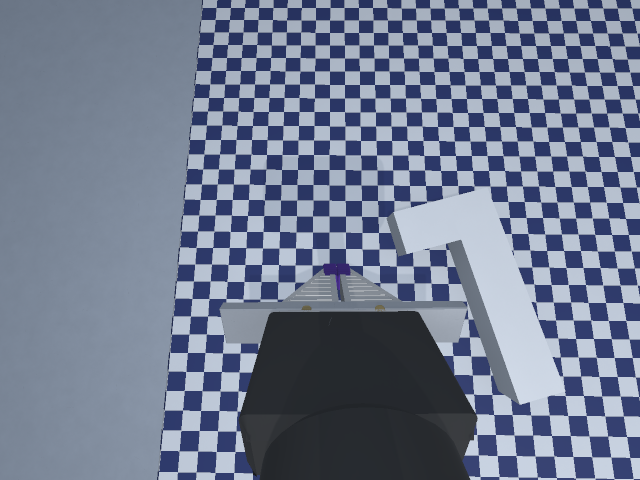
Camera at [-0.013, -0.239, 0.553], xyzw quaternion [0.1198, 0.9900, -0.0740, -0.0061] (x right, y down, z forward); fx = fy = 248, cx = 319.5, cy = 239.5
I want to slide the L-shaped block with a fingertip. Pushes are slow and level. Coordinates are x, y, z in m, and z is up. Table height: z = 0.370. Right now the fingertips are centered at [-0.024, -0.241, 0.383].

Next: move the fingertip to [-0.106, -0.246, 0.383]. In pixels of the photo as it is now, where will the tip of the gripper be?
[449, 235]

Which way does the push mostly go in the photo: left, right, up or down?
right

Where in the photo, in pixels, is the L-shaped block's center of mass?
[476, 274]

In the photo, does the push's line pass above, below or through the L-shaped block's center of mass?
Above it

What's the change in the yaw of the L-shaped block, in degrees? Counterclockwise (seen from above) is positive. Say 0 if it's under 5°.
-22
